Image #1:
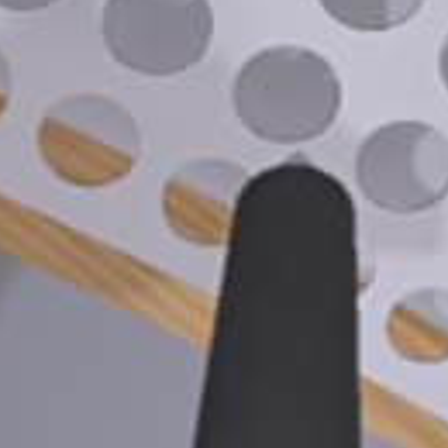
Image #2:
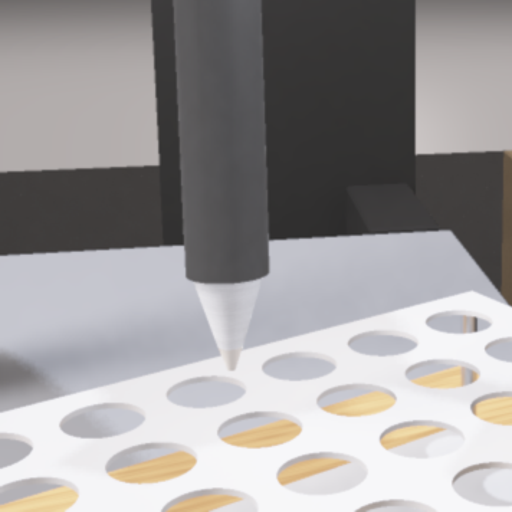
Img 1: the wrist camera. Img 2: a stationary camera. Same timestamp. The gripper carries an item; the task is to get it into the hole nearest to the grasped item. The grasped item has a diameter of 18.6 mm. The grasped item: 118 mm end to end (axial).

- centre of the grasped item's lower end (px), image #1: (299,154)
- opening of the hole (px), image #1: (286,95)
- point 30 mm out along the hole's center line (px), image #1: (291,160)
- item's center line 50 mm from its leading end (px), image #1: (287,321)
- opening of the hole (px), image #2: (260,429)
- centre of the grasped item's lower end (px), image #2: (231,370)
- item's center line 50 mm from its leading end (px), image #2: (223,152)
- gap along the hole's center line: 14.4 mm
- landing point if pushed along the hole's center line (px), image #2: (233,428)
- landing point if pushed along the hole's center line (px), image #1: (296,124)

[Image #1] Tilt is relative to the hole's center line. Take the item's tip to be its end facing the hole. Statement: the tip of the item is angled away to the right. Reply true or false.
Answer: true

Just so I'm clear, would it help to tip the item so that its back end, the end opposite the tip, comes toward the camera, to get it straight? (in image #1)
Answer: Yes

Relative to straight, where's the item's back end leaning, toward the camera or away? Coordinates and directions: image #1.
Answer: It's leaning away from the camera.

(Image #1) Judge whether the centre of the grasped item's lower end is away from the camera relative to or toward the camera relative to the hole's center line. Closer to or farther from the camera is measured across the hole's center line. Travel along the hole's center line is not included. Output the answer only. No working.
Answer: away

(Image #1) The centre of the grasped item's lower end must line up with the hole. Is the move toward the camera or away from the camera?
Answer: toward

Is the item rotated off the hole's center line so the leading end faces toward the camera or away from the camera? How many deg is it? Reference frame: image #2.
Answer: toward, 4°

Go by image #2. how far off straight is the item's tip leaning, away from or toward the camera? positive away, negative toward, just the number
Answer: -4°
